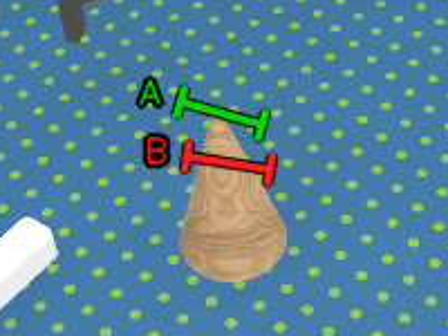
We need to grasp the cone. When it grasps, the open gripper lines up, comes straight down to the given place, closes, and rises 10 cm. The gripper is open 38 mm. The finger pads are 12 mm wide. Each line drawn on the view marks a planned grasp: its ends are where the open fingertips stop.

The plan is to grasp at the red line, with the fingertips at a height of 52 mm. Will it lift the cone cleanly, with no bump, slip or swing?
Yes.
